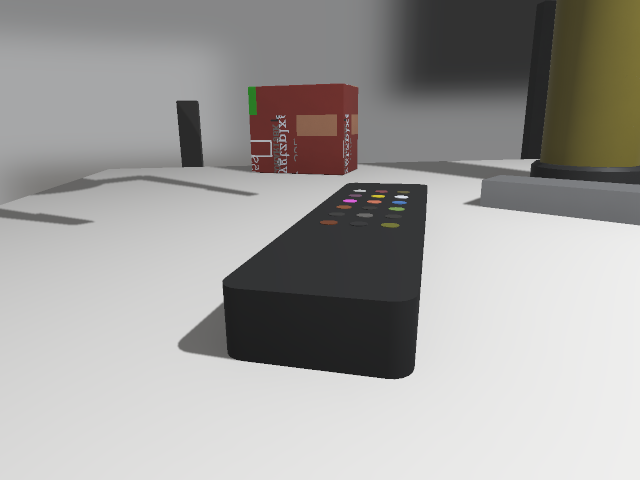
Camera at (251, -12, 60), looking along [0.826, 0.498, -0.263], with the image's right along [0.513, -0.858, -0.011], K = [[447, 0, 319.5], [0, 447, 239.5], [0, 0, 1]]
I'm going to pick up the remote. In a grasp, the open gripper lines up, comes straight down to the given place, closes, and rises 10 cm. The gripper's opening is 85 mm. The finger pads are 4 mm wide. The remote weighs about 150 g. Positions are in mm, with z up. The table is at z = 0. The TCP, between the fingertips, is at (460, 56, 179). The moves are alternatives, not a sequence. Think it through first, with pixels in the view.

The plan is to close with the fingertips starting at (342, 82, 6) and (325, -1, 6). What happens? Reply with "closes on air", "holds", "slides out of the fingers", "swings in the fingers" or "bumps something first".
Open fingertips: (211, 300) and (482, 421)
Their height above the table: 6 mm
Way in: clear.
The fingers overlap it by 13 mm from their tips.
They meet a corner or a slope.
That's too steep for friction to hold.
Answer: slides out of the fingers

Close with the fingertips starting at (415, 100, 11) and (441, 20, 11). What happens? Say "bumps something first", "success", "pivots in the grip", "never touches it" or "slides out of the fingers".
Open fingertips: (294, 228) and (490, 237)
Their height above the table: 11 mm
Way in: clear.
The fingers overlap it by 9 mm from their tips.
Width at the pads: 49 mm
Once gripped, the pads press on it head-on.
Weight: about 150 g
Center of mass: (365, 236), 3 mm horizontally from the middle of where it's gripped
The pads can hold that.
Answer: success

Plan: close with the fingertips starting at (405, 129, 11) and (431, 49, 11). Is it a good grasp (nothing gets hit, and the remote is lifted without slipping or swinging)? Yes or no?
Open fingertips: (230, 225) and (415, 233)
Their height above the table: 11 mm
Way in: a finger hits the remote at (417, 216).
Answer: No

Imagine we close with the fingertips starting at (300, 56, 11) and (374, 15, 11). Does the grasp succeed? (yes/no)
Open fingertips: (148, 380) and (461, 294)
Their height above the table: 11 mm
Way in: clear.
The fingers overlap it by 9 mm from their tips.
They meet a corner or a slope.
That's too steep for friction to hold.
Answer: no

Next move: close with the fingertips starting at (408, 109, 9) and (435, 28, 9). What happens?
Open fingertips: (270, 234) and (466, 243)
Their height above the table: 9 mm
Way in: clear.
The fingers overlap it by 11 mm from their tips.
Width at the pads: 49 mm
Once gripped, the pads press on it head-on.
Weight: about 150 g
Center of mass: (365, 236), 1 mm horizontally from the middle of where it's gripped
The pads can hold that.
Answer: It's held firmly, and lifts cleanly.

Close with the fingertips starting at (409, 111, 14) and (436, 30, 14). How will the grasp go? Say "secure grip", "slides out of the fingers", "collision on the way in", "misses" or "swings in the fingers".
Open fingertips: (267, 222) and (462, 230)
Their height above the table: 14 mm
Way in: clear.
The fingers overlap it by 6 mm from their tips.
Width at the pads: 49 mm
Once gripped, the pads press on it head-on.
Weight: about 150 g
Center of mass: (365, 236), 0 mm horizontally from the middle of where it's gripped
The pads can hold that.
Answer: secure grip
